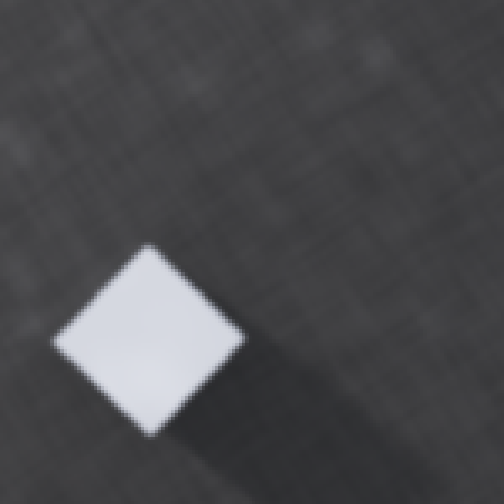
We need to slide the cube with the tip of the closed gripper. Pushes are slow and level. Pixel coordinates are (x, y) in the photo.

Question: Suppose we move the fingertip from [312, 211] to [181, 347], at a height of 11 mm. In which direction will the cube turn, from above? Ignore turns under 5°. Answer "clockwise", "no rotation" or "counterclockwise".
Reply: clockwise
